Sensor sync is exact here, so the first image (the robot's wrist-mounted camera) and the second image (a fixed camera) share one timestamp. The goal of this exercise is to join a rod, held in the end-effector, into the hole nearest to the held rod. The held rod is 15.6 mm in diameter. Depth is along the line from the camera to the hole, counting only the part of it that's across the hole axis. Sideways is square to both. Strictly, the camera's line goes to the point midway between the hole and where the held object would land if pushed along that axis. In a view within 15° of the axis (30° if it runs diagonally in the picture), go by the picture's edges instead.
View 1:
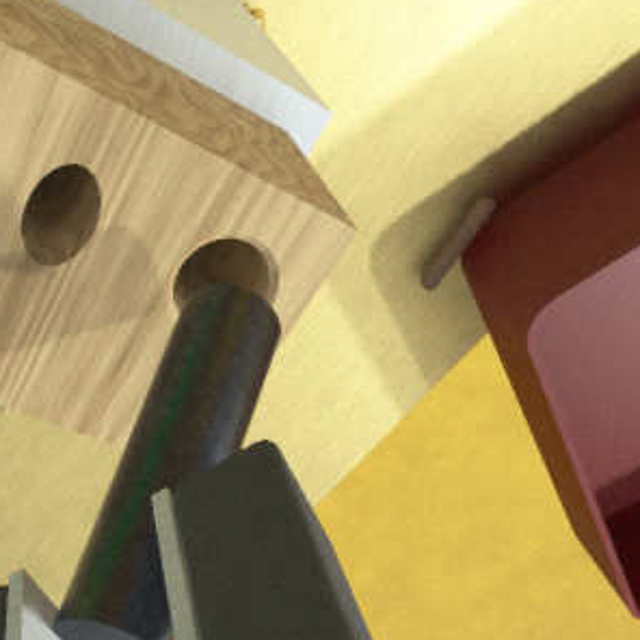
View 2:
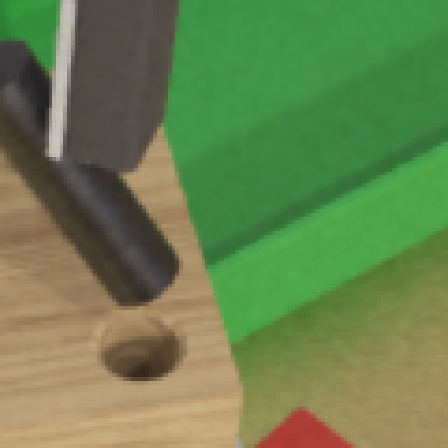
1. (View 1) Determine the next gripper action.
Swing the rod's rear end 32 degrees right and 3 degrees to the near side, pivoting on its leading end. Shift the rod 1.1 mm right and 4.0 mm to the far side. Then slide it straight in.
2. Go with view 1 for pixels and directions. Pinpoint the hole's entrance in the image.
(222, 290)
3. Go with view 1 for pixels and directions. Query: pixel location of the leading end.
(230, 324)
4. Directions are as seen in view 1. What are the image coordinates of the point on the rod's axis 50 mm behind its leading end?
(125, 604)
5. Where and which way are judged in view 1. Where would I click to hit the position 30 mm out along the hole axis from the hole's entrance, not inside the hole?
(269, 392)
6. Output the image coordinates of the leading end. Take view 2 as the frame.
(145, 277)
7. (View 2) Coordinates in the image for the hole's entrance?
(139, 343)
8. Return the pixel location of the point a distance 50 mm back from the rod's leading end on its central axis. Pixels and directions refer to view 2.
(13, 97)
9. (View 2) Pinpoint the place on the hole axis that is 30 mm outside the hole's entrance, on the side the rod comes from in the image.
(145, 248)
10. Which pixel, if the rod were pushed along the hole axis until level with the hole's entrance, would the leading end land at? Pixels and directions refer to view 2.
(142, 327)
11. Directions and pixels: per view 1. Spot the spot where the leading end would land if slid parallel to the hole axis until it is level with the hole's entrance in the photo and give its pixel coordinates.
(207, 274)
